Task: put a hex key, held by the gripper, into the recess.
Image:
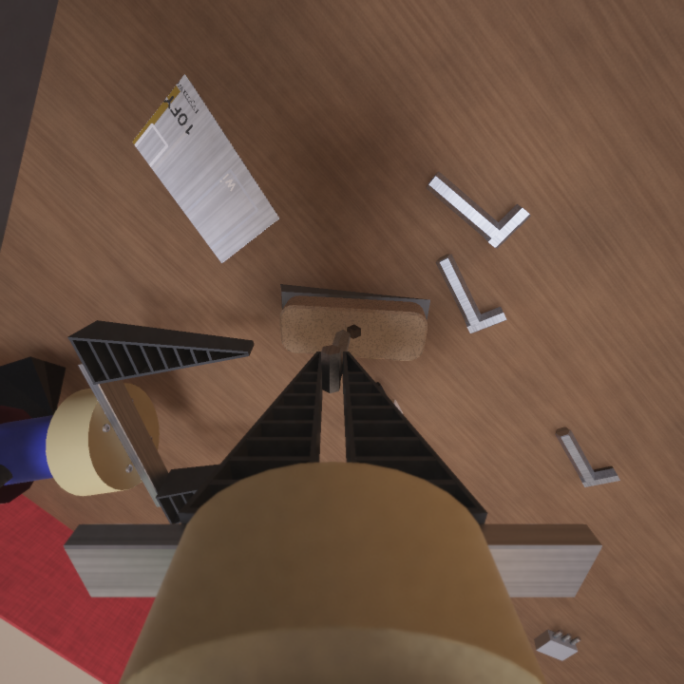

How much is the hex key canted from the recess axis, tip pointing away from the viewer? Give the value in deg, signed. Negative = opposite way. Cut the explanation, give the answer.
1

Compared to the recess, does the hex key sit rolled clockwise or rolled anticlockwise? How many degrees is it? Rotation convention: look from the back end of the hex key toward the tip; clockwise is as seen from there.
anticlockwise, 1°

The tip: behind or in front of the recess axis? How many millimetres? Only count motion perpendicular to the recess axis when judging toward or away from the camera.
behind, 1 mm

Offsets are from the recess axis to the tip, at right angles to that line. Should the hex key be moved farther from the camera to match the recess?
No

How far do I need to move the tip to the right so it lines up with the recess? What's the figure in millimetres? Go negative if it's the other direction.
6

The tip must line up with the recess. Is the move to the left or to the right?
right

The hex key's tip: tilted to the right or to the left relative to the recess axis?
right
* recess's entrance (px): (353, 331)
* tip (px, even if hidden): (343, 336)
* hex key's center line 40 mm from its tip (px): (332, 373)
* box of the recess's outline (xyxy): [346, 324, 361, 338]
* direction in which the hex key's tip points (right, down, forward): [0.15, -0.46, 0.87]
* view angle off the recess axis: 27°
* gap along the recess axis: 6 mm
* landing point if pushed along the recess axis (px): (344, 331)
